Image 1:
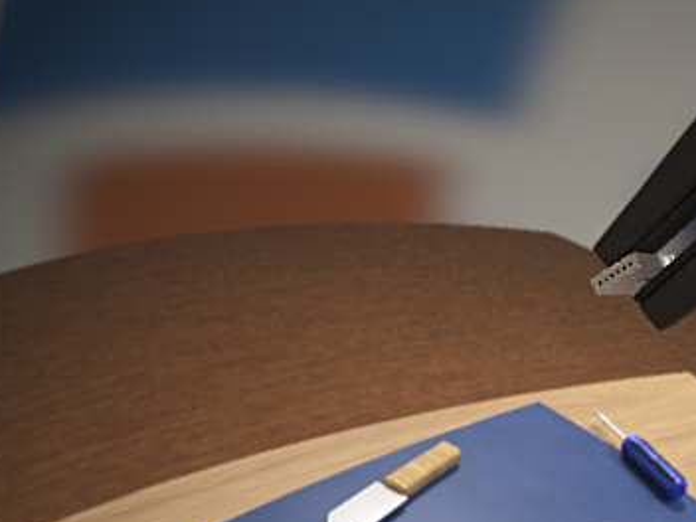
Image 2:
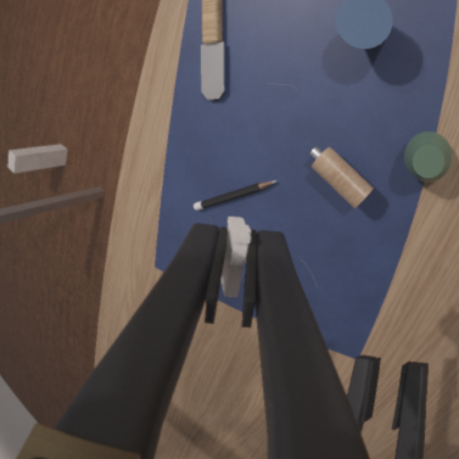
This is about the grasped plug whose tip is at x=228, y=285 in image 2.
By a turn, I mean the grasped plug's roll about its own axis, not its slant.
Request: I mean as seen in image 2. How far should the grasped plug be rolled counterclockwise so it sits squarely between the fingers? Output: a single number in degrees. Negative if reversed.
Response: -10

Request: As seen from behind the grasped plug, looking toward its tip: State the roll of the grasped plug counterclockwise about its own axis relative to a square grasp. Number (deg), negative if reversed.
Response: +10
